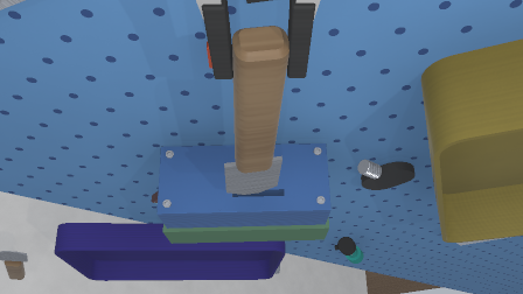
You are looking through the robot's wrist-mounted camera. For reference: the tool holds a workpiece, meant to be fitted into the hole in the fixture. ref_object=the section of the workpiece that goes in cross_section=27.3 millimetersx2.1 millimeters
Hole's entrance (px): [258, 193]
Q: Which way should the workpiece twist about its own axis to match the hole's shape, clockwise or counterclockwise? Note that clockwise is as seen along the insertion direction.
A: Clockwise
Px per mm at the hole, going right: 1.8
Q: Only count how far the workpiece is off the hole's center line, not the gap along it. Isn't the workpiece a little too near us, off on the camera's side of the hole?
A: Yes
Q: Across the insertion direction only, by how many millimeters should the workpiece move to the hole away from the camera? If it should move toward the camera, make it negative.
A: +1.6 mm
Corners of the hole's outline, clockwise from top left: [232, 190], [284, 189], [284, 195], [232, 197]
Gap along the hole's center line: 4.9 mm
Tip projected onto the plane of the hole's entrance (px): [251, 196]
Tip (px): [251, 192]
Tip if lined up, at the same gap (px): [258, 189]
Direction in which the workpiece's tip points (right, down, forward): [-0.07, 0.35, 0.93]
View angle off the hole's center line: 21.3 degrees
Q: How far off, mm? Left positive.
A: 3.7 mm
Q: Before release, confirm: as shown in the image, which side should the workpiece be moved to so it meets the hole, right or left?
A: Right
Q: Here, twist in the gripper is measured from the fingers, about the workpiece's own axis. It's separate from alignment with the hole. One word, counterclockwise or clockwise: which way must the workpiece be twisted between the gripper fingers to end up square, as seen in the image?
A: clockwise
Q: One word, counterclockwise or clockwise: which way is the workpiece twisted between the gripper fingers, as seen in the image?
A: counterclockwise
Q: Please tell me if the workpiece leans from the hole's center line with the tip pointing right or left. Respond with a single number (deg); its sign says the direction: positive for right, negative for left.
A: -3.2
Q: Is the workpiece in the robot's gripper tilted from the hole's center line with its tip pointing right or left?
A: Left
